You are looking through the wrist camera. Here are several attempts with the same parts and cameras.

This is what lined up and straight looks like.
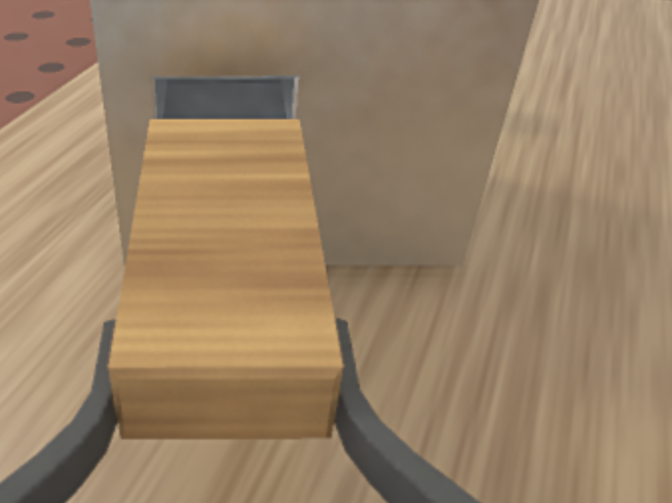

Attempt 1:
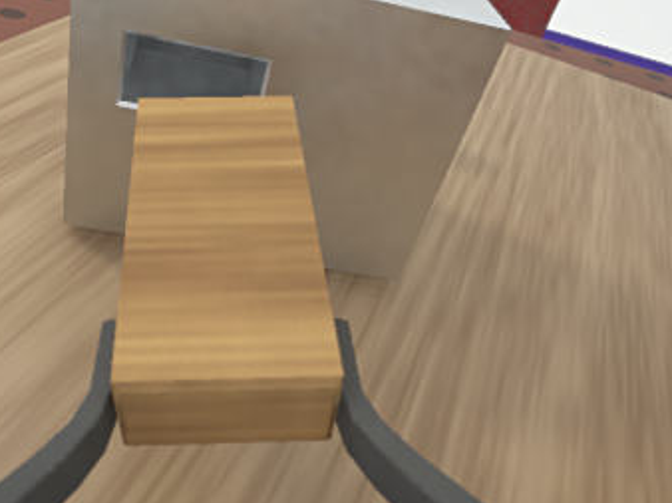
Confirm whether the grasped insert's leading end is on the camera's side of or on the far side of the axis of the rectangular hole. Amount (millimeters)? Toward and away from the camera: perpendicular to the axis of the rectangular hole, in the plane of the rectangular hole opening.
far side, 0.9 mm
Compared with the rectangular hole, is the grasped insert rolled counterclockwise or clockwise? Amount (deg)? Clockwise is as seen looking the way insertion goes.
counterclockwise, 11 degrees
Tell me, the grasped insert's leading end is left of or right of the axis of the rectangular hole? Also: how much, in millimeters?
right, 6.4 mm
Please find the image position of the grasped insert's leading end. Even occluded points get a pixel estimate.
x=215, y=127
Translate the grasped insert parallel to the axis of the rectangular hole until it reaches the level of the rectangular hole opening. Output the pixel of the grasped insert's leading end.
x=217, y=89
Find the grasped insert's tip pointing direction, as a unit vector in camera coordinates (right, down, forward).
[-0.03, -0.77, 0.64]

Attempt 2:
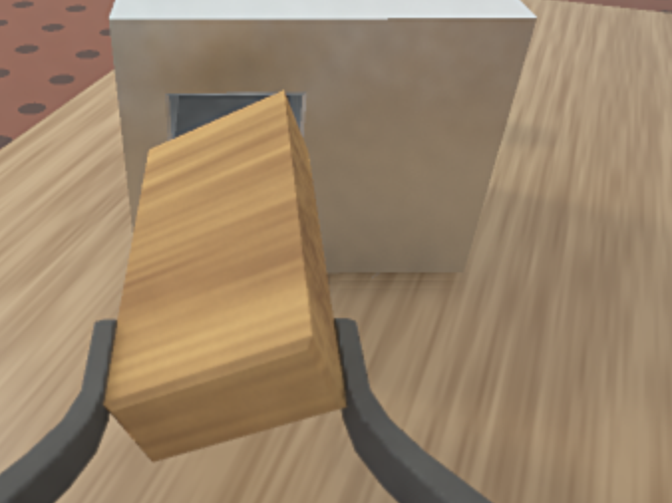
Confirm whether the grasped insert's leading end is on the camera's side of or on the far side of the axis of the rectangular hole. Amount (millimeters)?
camera's side, 6.6 mm
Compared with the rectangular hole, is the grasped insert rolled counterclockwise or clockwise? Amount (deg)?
counterclockwise, 24 degrees
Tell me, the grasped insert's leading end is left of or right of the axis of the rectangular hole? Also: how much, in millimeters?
left, 1.9 mm
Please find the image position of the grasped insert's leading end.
x=228, y=148
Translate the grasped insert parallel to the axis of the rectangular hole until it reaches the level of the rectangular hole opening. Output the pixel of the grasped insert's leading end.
x=228, y=104
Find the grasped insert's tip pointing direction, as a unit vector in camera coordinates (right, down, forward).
[0.01, -0.71, 0.70]

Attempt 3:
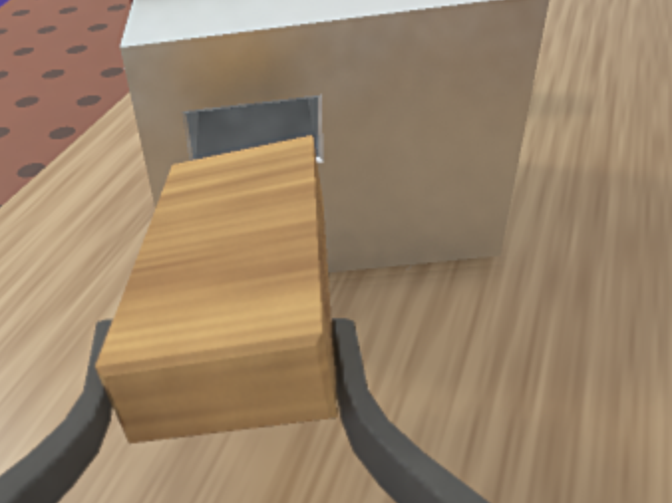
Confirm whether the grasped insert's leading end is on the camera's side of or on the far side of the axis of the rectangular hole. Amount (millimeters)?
camera's side, 1.4 mm
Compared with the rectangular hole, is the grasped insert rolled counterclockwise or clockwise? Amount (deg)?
counterclockwise, 7 degrees
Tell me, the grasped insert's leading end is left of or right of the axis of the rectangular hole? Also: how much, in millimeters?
left, 2.1 mm
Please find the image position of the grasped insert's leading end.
x=248, y=180
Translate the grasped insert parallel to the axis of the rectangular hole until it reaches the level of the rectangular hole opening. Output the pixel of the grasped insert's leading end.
x=246, y=132
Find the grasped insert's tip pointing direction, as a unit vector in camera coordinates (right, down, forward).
[0.08, -0.61, 0.79]

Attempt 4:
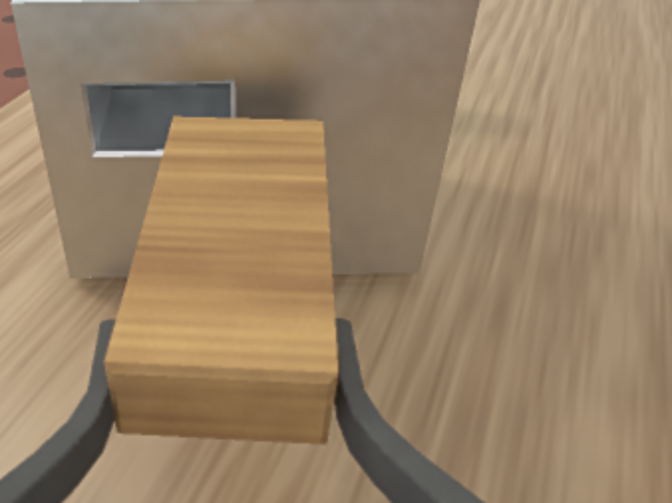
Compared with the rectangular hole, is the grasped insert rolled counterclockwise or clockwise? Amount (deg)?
clockwise, 1 degree
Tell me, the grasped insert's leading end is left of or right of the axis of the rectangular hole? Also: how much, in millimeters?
right, 21.3 mm
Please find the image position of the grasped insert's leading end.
x=247, y=149
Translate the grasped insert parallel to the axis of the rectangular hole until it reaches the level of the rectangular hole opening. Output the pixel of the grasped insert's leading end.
x=246, y=125
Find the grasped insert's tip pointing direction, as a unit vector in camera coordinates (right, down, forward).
[0.07, -0.71, 0.70]
